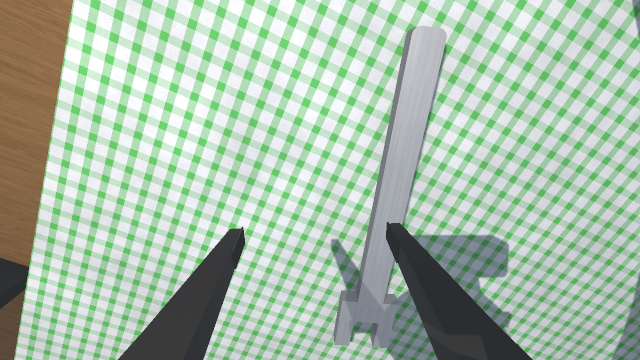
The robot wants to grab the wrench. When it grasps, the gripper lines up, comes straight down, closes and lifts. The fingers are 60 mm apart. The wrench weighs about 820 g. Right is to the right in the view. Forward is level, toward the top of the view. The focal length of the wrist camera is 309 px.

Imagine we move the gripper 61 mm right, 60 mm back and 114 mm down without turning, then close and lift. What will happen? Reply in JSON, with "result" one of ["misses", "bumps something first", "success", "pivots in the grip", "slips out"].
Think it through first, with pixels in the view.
Open fingertips: (351, 224) and (421, 221)
Their height above the table: 7 mm
Way in: clear.
The fingers overlap it by 6 mm from their tips.
Width at the pads: 24 mm
Once gripped, the pads press on it about 10° from head-on.
Weight: about 820 g
Center of mass: (384, 228), 6 mm horizontally from the middle of where it's gripped
The pads can hold that.
Answer: {"result": "success"}

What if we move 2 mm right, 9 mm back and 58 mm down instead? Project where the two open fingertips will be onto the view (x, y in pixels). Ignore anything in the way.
(268, 198) and (366, 195)

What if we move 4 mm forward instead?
(243, 226) and (386, 221)
